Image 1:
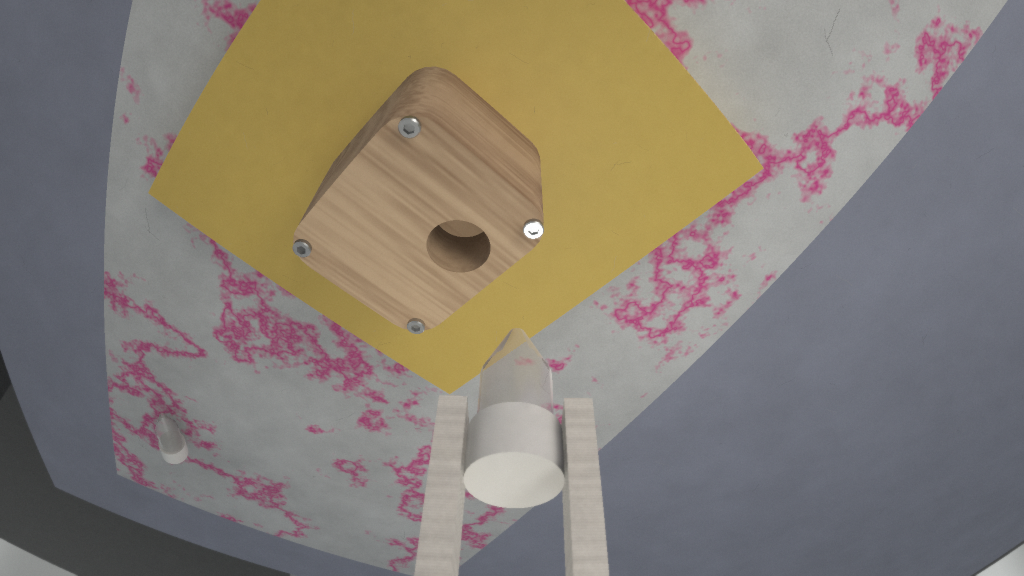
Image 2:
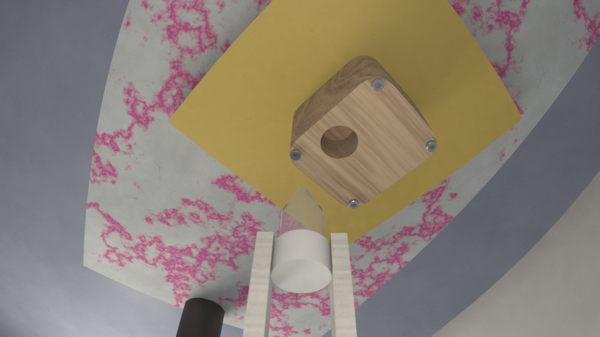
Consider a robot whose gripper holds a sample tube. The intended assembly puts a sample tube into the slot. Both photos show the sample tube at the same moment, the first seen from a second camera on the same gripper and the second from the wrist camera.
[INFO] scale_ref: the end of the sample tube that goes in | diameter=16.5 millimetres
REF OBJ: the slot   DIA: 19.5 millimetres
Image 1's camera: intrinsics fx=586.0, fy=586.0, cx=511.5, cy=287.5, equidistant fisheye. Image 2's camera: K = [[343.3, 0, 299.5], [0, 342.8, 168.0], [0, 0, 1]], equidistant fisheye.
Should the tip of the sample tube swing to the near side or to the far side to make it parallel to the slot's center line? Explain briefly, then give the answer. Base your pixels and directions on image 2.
Tip at (303, 190)
30 mm back along its center line: (301, 245)
If it were straight, that would be at (301, 242)
The difference has a component of 3.0 px to the far side
At about 1.95 px/mm, that's 3.0 / 1.95 = 1.5 mm
Its rear end leans asin(1.5 / 30) = 3° that way, so its tip points to the near side
Answer: Far side
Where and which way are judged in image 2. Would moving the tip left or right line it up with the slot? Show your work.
Tip at (303, 190), slot at (339, 142)
Gap along the axis ≈ 38.7 mm
Pushed straight in, it lands at (304, 144)
Its miss has a component of 35.3 px left
Scale that way ≈ 1.95 px/mm
Offset = 35.3 / 1.95 = 18.1 mm
Answer: Right
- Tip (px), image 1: (516, 334)
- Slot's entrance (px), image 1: (458, 247)
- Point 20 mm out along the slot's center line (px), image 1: (452, 289)
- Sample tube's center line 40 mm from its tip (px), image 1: (514, 465)
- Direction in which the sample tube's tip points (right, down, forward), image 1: [0.02, -0.60, 0.80]
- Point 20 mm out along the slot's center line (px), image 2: (342, 163)
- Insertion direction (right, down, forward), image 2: [0.02, -0.56, 0.83]
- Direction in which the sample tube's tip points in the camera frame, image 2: [0.02, -0.60, 0.80]
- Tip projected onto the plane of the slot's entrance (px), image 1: (518, 243)
